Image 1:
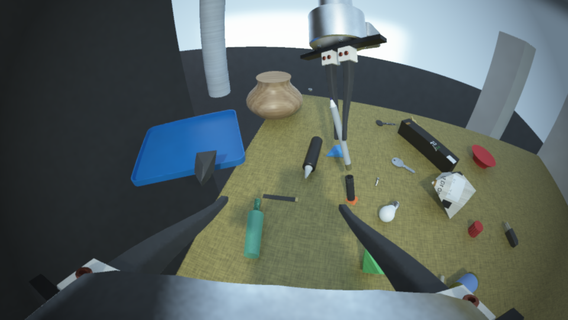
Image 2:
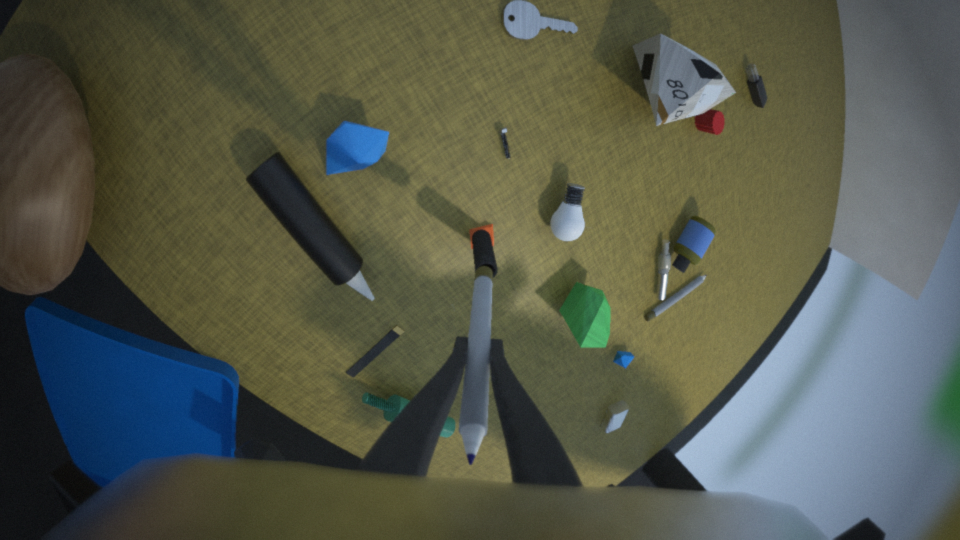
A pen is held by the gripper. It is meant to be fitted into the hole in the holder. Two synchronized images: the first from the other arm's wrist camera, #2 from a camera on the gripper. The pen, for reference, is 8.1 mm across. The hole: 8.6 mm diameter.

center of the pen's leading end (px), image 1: [349, 169]
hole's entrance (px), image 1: [349, 176]
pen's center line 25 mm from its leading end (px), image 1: [345, 152]
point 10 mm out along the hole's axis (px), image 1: [348, 170]
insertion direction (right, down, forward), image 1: [0.25, 0.83, 0.49]
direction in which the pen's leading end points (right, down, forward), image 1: [0.34, 0.84, 0.42]
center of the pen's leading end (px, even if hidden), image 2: [484, 272]
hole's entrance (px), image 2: [486, 271]
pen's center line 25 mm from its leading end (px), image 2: [481, 304]
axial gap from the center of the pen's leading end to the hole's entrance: 8.7 mm
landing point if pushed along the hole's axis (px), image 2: [482, 263]
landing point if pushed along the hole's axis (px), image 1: [349, 174]
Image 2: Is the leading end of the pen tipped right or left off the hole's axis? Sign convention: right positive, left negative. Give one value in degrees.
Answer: 6.3
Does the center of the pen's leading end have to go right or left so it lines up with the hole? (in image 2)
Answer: right
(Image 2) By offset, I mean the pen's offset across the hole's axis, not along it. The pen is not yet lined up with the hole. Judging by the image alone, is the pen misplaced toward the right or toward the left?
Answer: Toward the left
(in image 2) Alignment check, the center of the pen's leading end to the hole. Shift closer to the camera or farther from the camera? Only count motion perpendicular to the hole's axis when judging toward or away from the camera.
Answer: farther
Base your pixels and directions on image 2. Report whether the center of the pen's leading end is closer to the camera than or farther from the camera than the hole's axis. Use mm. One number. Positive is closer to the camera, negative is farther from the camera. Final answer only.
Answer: 4.5
